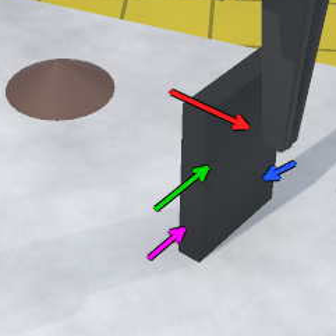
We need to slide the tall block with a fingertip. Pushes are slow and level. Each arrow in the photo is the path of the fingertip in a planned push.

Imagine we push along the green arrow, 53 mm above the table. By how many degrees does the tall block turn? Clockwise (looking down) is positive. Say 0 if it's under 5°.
0
